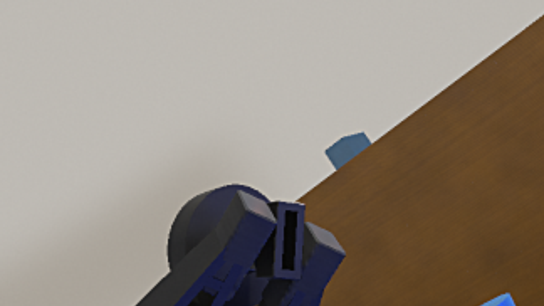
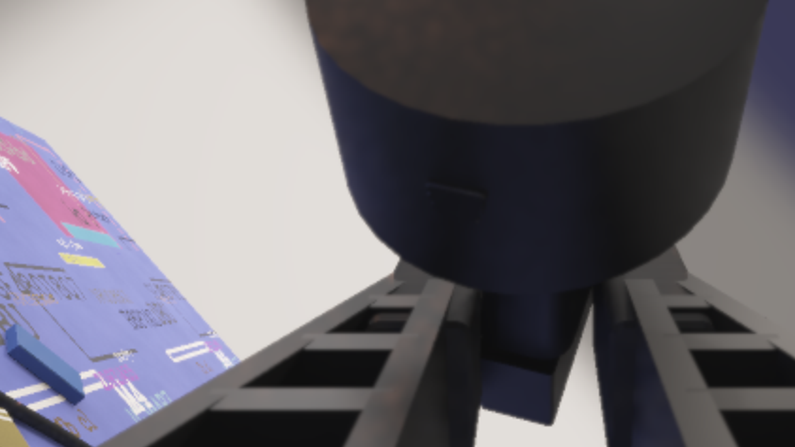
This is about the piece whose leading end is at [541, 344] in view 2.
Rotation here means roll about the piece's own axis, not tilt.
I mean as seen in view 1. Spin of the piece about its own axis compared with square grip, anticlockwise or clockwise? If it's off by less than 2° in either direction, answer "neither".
anticlockwise

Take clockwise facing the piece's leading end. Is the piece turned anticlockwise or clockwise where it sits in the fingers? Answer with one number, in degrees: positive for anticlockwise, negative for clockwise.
+17
